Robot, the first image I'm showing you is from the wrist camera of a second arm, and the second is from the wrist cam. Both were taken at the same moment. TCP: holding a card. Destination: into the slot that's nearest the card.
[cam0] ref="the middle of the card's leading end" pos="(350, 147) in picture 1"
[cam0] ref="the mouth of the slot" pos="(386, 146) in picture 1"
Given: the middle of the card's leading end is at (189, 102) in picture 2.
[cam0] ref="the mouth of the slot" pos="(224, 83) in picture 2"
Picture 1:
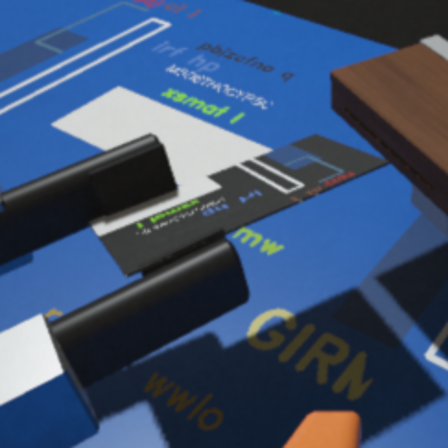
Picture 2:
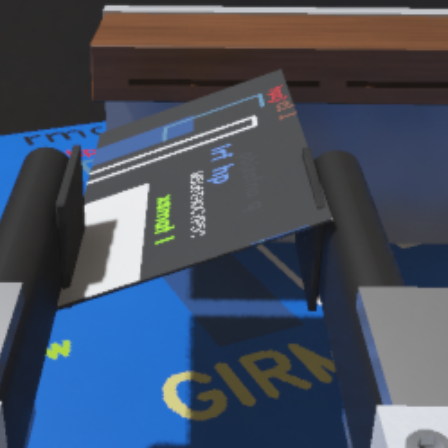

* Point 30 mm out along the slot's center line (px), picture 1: (309, 175)
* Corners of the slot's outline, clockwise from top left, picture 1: (345, 107), (433, 186), (432, 190), (345, 111)
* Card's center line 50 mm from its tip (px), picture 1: (217, 201)
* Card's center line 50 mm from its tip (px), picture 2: (190, 180)
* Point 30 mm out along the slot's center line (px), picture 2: (228, 117)
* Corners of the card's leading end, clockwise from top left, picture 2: (104, 131), (276, 70), (277, 73), (105, 134)
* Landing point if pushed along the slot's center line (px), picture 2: (189, 93)
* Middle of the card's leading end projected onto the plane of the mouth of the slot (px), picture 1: (370, 139)
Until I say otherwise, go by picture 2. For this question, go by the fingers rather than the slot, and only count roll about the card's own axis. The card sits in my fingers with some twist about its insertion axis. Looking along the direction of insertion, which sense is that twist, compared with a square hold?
Counterclockwise
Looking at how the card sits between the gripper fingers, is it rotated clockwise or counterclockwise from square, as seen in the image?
Counterclockwise
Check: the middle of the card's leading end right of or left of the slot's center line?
Left
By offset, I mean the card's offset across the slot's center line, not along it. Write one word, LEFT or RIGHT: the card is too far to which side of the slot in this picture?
LEFT
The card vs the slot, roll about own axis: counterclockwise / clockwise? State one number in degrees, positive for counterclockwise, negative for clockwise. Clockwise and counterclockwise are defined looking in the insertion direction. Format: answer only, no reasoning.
21
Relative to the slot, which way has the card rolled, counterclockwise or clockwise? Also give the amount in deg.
Counterclockwise, 21°
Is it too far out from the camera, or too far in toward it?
Too far out from the camera, 3 mm.
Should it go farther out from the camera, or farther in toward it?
Farther in toward the camera, 3 mm.
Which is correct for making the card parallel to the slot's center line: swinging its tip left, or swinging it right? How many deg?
0°
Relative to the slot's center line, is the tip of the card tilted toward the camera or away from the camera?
Toward
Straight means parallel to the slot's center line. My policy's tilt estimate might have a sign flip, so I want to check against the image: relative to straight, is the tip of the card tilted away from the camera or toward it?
The tip is tilted toward the camera.
